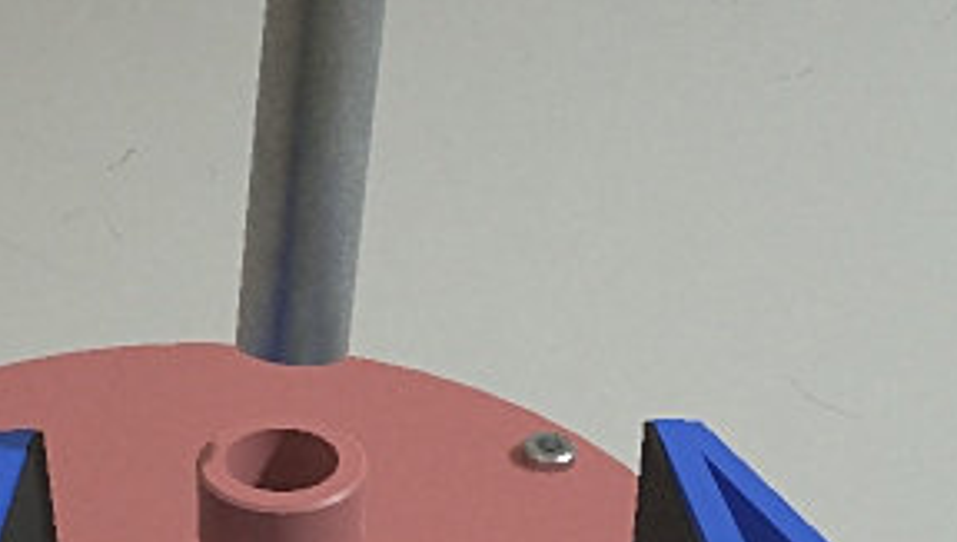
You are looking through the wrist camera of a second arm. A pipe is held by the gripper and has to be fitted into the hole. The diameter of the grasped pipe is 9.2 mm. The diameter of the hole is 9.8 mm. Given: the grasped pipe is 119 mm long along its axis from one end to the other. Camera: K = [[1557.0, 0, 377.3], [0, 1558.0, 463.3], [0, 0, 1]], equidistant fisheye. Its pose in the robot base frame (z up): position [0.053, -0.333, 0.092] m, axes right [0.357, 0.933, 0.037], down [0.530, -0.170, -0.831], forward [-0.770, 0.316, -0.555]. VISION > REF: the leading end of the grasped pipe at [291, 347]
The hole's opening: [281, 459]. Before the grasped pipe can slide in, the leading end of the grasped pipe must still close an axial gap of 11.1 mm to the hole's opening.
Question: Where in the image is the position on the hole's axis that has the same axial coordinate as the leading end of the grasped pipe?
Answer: [282, 345]

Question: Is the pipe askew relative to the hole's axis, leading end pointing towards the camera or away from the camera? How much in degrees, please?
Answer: Towards, 11°

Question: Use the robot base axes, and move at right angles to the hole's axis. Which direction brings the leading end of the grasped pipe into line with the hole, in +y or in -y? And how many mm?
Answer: -y, 0.7 mm

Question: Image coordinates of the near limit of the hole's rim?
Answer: [281, 492]

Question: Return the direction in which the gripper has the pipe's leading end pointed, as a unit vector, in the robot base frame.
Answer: [0.16, -0.14, -0.98]

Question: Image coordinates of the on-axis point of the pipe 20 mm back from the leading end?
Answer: [315, 104]

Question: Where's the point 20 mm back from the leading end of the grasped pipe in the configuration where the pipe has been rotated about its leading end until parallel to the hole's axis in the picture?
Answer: [294, 117]

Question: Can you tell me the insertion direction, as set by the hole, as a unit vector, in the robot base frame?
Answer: [0.00, 0.00, -1.00]

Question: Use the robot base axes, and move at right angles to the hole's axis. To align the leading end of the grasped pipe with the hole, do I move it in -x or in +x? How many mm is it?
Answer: -x, 0.4 mm

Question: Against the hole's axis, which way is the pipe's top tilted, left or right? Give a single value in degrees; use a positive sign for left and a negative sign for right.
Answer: -5

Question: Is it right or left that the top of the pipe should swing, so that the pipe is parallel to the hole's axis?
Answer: Left

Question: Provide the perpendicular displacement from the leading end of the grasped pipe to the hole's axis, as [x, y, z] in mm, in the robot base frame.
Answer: [-0.4, -0.7, 0.0]

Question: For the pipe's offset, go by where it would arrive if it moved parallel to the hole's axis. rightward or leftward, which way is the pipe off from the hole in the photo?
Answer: rightward

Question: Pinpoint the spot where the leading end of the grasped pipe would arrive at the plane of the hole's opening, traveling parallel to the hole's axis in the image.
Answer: [291, 460]

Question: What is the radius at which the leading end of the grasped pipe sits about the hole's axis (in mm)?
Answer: 0.8 mm
